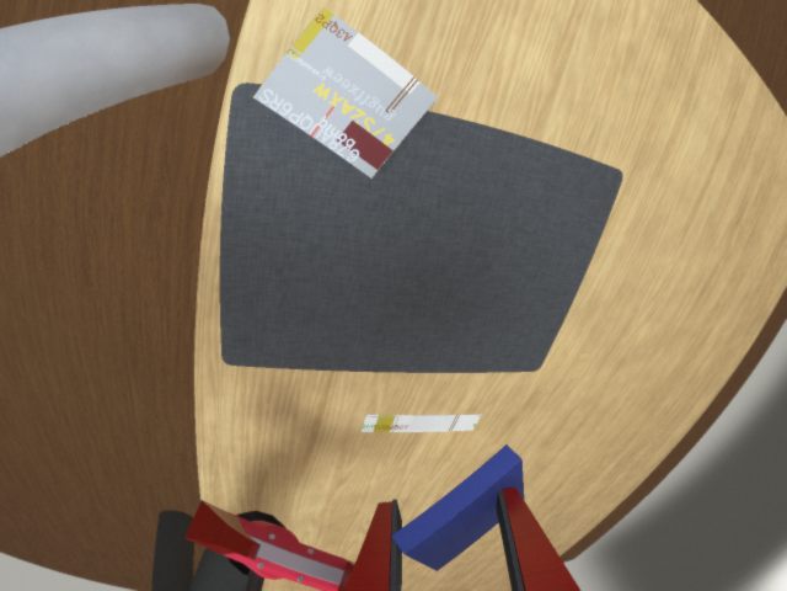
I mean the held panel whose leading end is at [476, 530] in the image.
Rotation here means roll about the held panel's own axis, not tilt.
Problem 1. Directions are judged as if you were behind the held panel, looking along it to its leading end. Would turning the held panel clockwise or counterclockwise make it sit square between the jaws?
Clockwise
